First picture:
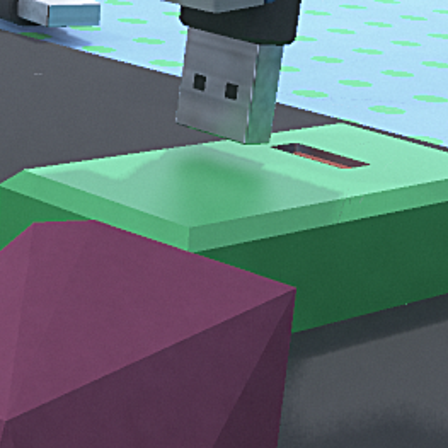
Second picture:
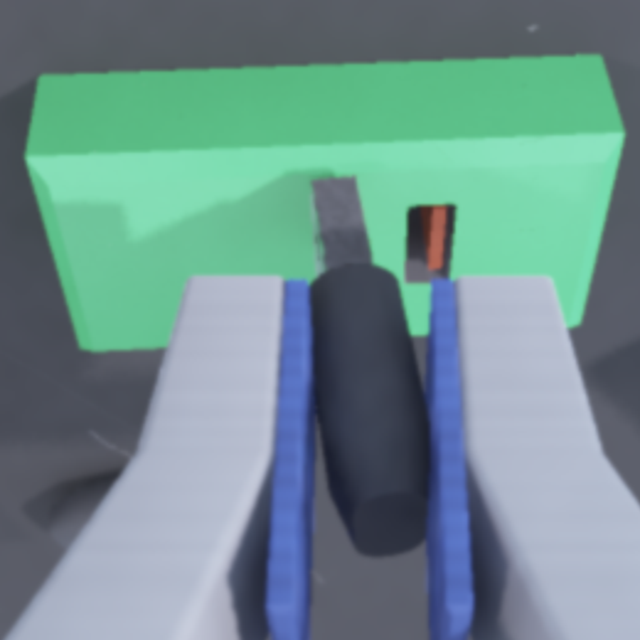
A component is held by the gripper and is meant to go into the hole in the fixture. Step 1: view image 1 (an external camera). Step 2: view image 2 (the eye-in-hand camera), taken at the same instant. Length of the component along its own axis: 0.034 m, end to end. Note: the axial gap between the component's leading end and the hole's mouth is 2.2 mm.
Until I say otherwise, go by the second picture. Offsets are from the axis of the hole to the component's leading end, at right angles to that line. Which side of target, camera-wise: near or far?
Near.
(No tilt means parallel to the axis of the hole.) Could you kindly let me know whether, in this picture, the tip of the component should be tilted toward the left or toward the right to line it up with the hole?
The tip should be tilted toward the right.
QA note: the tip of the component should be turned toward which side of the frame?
Right
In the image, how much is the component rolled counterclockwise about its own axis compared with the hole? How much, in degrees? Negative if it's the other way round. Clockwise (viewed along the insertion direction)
+0.6
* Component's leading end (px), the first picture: (221, 133)
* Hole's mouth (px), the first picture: (319, 155)
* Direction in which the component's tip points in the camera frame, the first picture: [-0.14, 0.94, 0.30]
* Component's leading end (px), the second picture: (334, 218)
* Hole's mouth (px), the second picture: (429, 245)
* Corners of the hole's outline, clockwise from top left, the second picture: (407, 205), (457, 203), (450, 282), (403, 284)
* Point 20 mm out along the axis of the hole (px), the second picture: (451, 406)
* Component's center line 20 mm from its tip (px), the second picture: (365, 386)
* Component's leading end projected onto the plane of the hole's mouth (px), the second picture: (333, 202)
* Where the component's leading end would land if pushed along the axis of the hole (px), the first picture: (220, 151)
